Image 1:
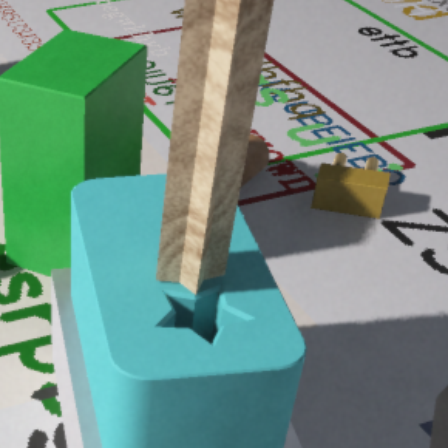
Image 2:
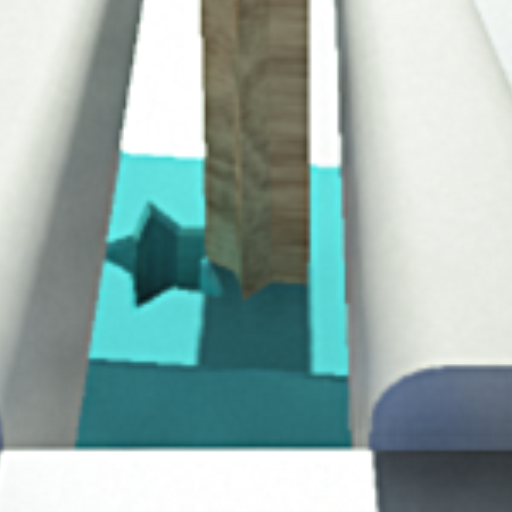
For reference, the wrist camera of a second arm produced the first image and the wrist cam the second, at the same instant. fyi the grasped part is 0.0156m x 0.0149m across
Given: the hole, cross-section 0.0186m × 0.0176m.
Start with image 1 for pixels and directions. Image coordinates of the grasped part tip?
(187, 270)

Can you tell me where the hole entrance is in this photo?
(201, 312)

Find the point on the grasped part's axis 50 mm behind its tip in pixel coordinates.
(216, 62)

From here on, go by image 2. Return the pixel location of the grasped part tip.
(263, 258)

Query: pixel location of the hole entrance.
(164, 255)

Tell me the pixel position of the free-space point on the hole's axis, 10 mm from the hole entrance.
(168, 201)

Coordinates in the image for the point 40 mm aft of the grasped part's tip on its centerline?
(260, 24)

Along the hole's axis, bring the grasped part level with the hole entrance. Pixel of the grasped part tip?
(262, 263)

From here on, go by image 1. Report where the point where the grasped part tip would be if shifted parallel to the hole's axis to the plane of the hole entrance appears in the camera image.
(187, 273)

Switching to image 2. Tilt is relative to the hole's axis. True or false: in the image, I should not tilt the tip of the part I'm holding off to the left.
False

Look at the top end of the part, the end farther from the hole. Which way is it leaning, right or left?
Left

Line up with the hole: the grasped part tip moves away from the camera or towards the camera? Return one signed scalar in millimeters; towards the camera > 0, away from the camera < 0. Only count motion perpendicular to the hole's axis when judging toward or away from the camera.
0.0

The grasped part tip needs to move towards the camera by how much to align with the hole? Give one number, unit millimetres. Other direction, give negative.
0.0

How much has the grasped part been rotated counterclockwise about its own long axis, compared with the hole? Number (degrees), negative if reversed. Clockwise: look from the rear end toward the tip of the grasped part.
0

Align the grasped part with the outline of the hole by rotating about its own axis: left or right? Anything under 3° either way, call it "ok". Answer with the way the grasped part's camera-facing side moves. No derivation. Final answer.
ok
